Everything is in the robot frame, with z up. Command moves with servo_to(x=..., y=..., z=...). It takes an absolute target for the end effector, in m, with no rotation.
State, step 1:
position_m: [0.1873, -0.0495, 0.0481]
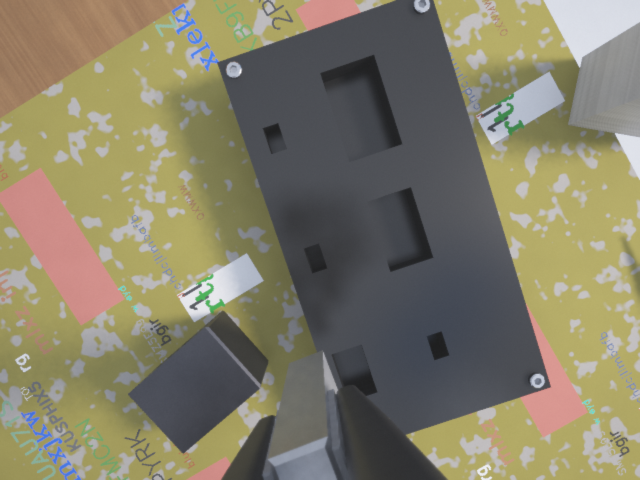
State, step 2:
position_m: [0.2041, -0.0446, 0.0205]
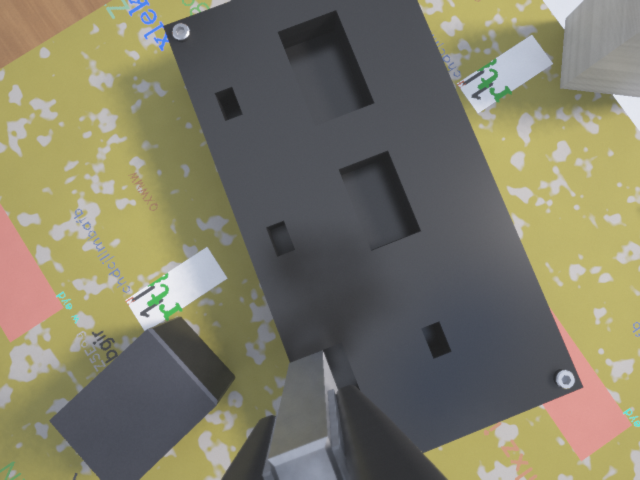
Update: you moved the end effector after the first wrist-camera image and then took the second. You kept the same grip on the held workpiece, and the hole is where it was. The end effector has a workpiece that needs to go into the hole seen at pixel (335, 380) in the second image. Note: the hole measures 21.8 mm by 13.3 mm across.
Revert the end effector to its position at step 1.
servo_to(x=0.1873, y=-0.0495, z=0.0481)
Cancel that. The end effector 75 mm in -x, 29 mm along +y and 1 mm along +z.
servo_to(x=0.1291, y=-0.0156, z=0.0215)
